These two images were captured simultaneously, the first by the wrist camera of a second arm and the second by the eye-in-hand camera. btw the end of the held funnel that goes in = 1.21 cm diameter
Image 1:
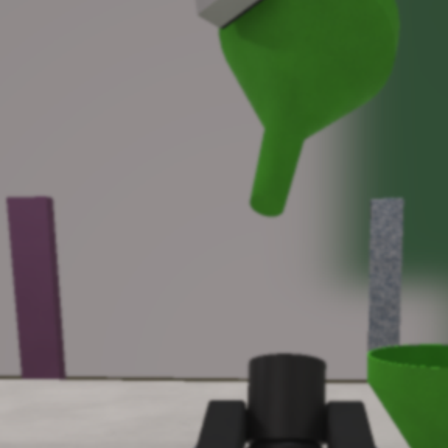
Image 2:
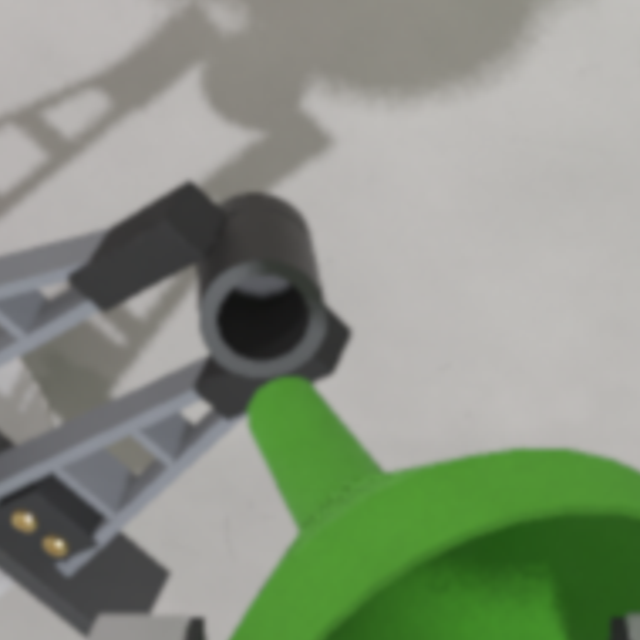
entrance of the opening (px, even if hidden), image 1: (287, 363)
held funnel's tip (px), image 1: (266, 205)
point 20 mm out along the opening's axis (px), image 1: (288, 287)
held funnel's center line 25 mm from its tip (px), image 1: (284, 135)
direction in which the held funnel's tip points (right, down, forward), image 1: [-0.19, 0.91, -0.38]
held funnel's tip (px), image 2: (284, 412)
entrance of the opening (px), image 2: (263, 319)
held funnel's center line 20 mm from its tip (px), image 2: (337, 494)
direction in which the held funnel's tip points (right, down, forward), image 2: [-0.36, -0.31, 0.88]
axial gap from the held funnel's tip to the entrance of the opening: 46.0 mm
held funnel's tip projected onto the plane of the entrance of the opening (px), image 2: (264, 262)
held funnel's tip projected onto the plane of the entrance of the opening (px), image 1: (262, 369)
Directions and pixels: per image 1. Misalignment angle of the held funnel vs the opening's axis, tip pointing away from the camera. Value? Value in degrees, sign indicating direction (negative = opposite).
-9
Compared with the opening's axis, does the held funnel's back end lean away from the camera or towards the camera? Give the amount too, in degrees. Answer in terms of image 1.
9° away
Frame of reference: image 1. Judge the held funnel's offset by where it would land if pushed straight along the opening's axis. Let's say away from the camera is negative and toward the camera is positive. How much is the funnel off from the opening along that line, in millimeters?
-6.6 mm
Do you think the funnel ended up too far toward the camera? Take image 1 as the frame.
No
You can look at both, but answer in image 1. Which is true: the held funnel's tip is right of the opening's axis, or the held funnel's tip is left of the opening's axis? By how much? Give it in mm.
6.3 mm left
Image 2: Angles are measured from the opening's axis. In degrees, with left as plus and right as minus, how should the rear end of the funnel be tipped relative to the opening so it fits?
+13°
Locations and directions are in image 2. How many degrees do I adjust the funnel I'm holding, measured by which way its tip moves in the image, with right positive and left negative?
13°
